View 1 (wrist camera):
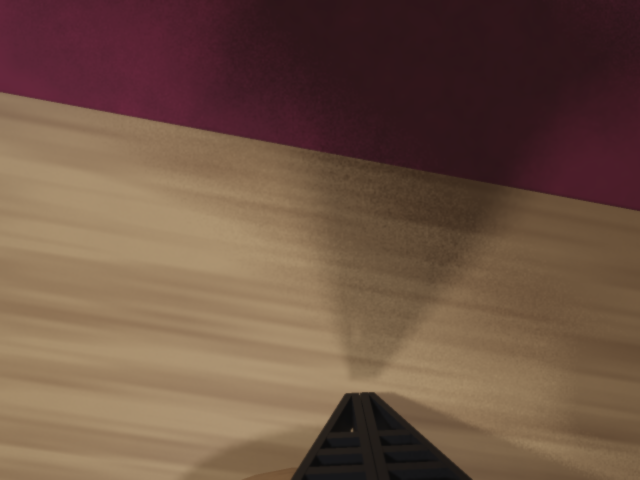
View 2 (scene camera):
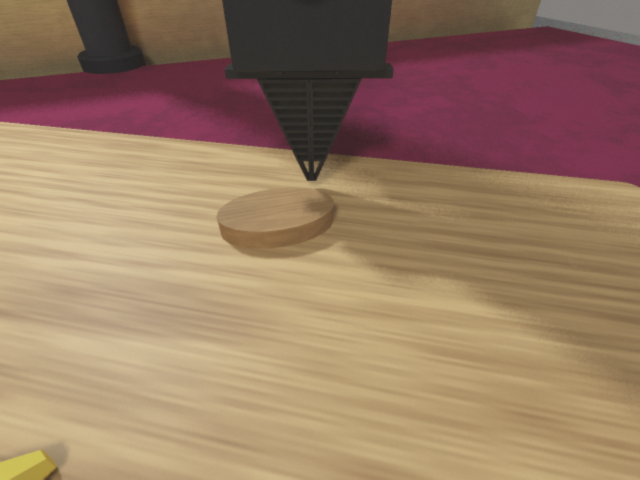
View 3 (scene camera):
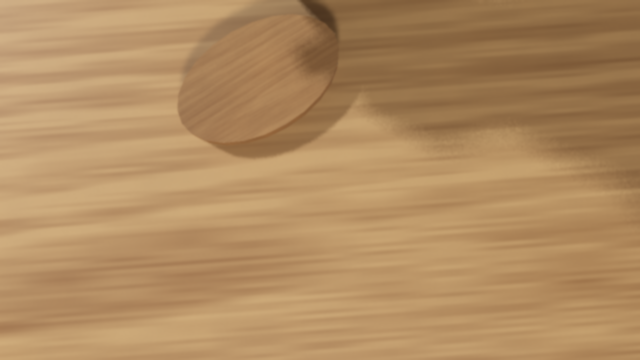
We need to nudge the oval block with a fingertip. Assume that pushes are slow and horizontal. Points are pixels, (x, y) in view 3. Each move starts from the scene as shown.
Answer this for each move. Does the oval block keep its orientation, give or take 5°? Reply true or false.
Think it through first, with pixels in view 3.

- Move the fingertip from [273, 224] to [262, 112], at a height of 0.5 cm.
Center of mass: [259, 80]
The line of the push goes through the center of mass.
That leaves almost no lever to turn it.
Answer: true

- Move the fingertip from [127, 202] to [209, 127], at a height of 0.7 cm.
Center of mass: [259, 80]
The line of the push goes through the center of mass.
That leaves almost no lever to turn it.
Answer: true

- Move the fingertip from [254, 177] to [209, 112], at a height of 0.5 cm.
Center of mass: [259, 80]
Looking along the push, its line passes 2.7 cm left of the center of mass.
Pushing on the left turns it clockwise.
Answer: false

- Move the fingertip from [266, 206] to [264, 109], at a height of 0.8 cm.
Center of mass: [259, 80]
Looking along the push, its line passes 0.2 cm right of the center of mass.
That leaves almost no lever to turn it.
Answer: true

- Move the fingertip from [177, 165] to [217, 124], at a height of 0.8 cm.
Center of mass: [259, 80]
The line of the push goes through the center of mass.
That leaves almost no lever to turn it.
Answer: true

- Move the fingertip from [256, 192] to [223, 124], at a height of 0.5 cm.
Center of mass: [259, 80]
Looking along the push, its line passes 2.3 cm left of the center of mass.
Pushing on the left turns it clockwise.
Answer: false
